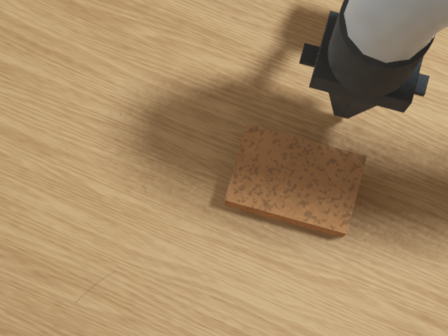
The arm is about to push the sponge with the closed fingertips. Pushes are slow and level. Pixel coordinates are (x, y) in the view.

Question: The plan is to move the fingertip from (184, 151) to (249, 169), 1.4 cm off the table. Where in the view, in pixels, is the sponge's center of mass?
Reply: (294, 181)

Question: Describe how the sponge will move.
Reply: It slides along with almost no turn.
